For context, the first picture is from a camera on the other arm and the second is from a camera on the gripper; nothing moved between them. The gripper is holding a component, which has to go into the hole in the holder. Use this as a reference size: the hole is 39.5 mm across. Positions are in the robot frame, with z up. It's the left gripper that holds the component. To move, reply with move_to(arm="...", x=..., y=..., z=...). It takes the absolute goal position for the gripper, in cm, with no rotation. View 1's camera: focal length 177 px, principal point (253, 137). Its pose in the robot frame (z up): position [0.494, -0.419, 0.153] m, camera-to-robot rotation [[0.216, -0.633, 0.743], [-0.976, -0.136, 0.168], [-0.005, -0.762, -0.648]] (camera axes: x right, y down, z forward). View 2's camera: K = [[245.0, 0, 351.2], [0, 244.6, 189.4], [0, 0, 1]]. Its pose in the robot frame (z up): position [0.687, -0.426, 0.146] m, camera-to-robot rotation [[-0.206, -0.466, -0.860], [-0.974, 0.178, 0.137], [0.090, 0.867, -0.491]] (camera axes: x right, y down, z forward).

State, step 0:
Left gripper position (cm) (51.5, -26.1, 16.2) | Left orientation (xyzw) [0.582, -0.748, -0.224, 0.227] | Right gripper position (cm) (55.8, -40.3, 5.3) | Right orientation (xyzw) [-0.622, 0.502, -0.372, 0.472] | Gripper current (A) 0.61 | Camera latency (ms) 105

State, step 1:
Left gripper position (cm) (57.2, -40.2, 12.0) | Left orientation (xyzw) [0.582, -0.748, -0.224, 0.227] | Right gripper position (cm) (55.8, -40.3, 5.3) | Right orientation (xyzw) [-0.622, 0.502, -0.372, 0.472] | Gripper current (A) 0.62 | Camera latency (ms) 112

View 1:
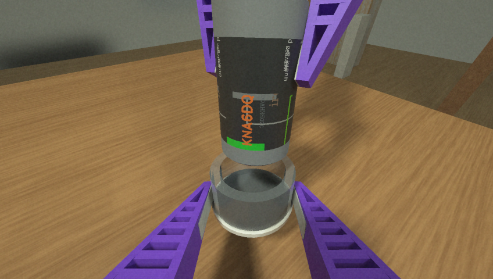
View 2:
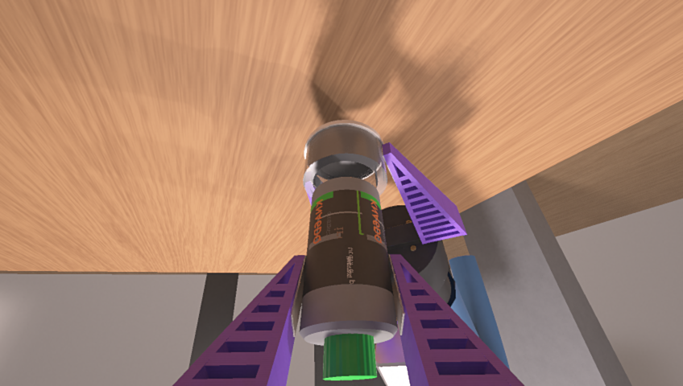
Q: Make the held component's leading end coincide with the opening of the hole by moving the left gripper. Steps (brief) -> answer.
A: Now at (57.2, -40.2, 12.0)
Move by (-0.5, 0.0, -1.2)
x: 57.2 - 0.5 = 56.7
y: -40.2 + 0.0 = -40.2
z: 12.0 - 1.2 = 10.8
Answer: move_to(arm="left", x=56.7, y=-40.2, z=10.8)
